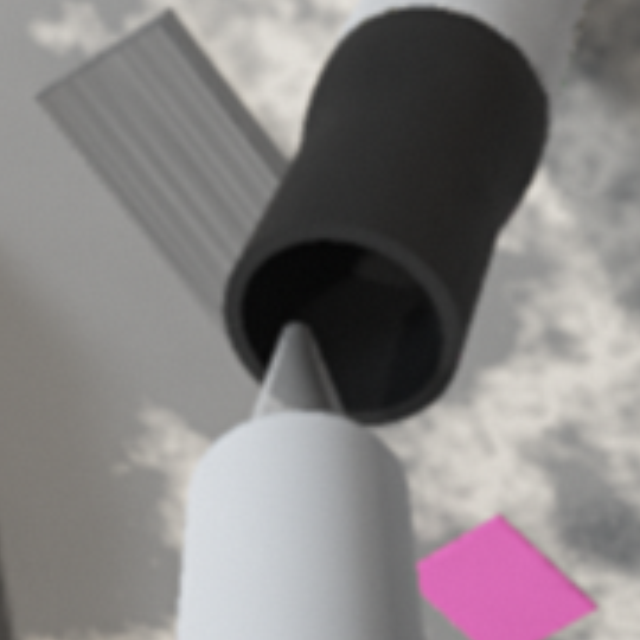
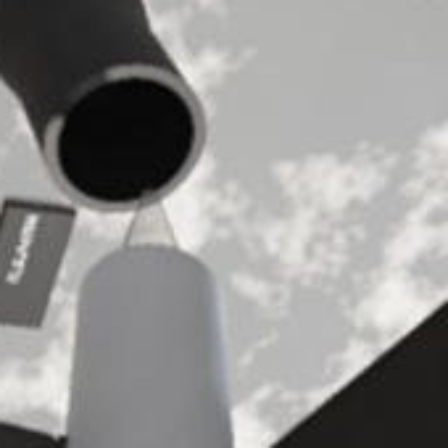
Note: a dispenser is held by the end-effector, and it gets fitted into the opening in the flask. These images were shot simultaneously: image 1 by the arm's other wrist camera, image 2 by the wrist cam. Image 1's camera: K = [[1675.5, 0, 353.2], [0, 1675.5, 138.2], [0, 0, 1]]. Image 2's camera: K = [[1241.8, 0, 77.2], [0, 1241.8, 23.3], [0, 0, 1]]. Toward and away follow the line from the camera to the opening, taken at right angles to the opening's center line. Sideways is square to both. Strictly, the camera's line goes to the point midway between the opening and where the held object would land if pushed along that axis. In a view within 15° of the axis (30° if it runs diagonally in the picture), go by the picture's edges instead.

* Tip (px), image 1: [297, 334]
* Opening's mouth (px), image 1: [340, 328]
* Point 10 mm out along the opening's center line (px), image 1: [310, 400]
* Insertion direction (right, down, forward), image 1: [0.23, -0.47, 0.85]
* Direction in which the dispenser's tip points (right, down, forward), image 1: [-0.04, -0.45, 0.89]
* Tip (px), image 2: [150, 197]
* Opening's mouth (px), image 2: [126, 141]
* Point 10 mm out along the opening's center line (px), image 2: [148, 182]
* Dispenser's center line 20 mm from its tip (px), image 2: [150, 298]
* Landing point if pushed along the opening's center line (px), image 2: [135, 169]
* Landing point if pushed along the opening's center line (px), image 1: [318, 287]

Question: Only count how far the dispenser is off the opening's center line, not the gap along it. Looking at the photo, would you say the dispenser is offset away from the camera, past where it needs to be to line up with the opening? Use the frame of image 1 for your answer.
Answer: No

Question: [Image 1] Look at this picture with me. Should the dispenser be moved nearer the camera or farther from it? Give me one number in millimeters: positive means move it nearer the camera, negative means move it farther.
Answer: -3.0 mm

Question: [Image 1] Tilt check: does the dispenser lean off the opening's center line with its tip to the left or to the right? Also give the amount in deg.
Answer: 14° left

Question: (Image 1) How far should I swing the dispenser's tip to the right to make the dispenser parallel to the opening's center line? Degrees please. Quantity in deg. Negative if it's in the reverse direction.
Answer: 14

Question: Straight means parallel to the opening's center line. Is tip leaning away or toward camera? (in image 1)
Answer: away

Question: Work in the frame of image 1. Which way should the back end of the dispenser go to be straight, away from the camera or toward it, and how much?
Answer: Away from the camera, 8 degrees.

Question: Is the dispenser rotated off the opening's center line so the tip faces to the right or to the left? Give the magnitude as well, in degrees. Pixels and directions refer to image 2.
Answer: 15° right

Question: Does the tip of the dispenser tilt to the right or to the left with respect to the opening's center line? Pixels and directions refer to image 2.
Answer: Right
